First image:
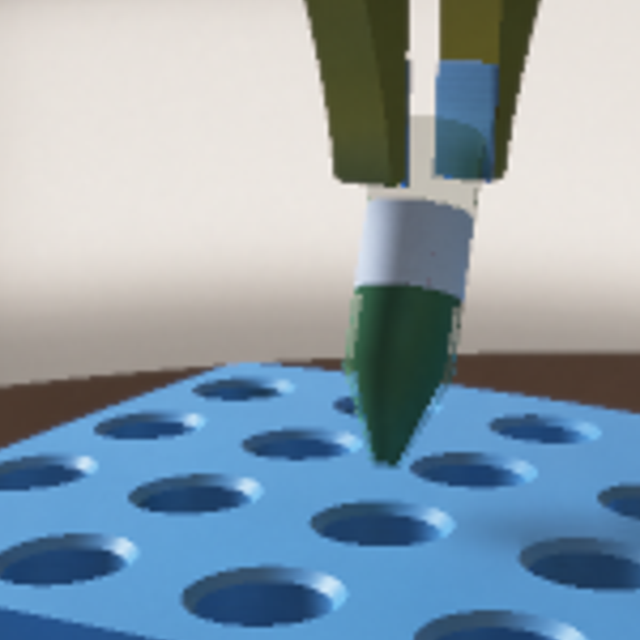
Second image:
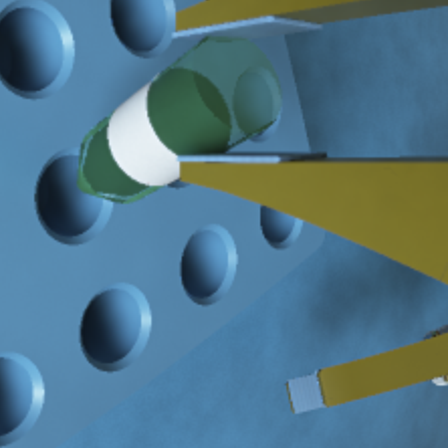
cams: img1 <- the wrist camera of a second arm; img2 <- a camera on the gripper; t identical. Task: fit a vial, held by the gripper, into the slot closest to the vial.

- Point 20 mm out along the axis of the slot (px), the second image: x=125, y=200
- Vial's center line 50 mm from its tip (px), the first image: x=422, y=202
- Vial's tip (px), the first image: x=385, y=467
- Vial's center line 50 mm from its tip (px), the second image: x=196, y=109
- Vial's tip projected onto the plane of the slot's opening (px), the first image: x=384, y=514
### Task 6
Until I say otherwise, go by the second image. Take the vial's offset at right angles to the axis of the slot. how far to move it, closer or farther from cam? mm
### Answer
farther, 3.8 mm
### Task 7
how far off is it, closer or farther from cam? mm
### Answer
closer, 3.8 mm
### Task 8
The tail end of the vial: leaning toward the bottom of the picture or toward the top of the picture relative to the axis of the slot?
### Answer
Up
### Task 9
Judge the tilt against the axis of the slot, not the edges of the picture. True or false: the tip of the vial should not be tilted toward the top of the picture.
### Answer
False
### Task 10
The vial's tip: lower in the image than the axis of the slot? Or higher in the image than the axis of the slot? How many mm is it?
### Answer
Higher, 3.4 mm
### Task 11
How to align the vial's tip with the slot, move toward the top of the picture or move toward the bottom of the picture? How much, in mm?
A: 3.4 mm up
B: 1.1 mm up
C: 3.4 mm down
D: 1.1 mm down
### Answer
C
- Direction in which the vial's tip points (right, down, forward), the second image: [-0.49, 0.40, 0.77]
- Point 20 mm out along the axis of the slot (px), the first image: x=383, y=414
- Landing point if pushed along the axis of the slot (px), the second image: x=65, y=182
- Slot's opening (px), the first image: x=382, y=522
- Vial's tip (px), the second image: x=86, y=183
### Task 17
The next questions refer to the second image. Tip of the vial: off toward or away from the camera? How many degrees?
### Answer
Away, 13°
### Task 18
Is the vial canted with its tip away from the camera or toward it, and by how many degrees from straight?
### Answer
Tip away from the camera, 13°
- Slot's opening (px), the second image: x=75, y=196
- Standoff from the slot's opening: 8.9 mm
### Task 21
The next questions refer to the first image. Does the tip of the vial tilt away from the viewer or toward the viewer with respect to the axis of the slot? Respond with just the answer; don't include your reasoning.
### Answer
Toward
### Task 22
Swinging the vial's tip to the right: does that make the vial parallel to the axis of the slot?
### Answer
Yes
